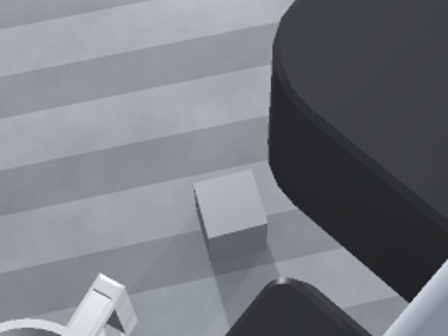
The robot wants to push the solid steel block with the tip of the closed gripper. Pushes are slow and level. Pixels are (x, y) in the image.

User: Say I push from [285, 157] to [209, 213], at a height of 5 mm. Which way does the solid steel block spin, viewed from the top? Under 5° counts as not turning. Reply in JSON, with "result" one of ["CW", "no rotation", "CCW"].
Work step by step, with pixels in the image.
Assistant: In the image, it goes mostly left.
The center of mass is at [230, 217]. Projected to the push's height, it's at [230, 226].
The push's line passes above the center of mass.
Pushing left, above the center of mass, turns it counterclockwise.
Answer: {"result": "CCW"}
